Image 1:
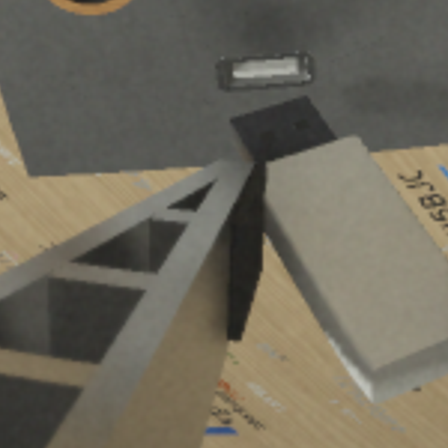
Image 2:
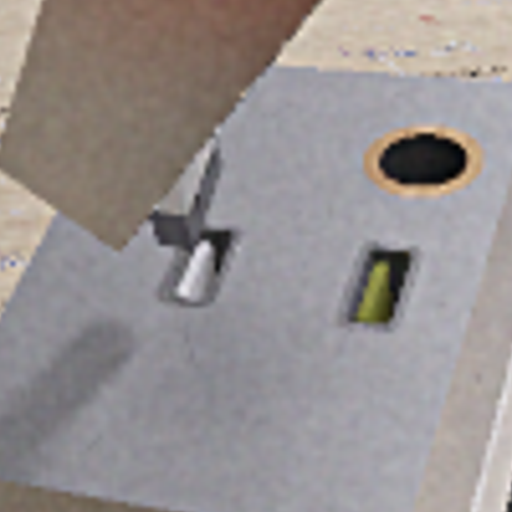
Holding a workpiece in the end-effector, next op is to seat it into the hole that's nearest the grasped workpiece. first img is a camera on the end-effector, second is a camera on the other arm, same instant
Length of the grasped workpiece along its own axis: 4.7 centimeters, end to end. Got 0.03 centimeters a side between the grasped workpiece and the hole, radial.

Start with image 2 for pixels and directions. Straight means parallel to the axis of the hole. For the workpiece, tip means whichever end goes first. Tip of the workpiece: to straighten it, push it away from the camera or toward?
Toward
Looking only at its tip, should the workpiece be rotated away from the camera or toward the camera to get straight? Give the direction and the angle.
Toward the camera, 20°
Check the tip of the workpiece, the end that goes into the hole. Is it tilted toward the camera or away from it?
Away from it
